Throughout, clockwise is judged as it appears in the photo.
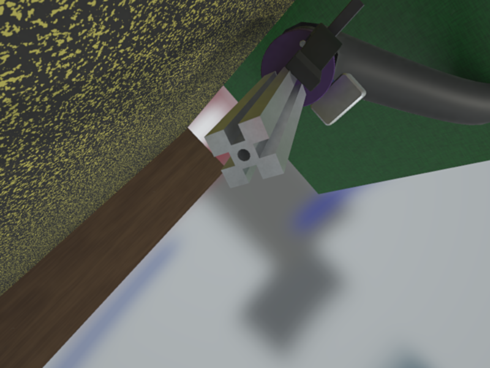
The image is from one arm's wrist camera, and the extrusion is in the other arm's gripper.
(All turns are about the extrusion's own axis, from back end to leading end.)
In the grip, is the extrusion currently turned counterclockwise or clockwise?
Clockwise
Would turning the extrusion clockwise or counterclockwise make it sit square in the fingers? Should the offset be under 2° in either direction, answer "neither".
Counterclockwise
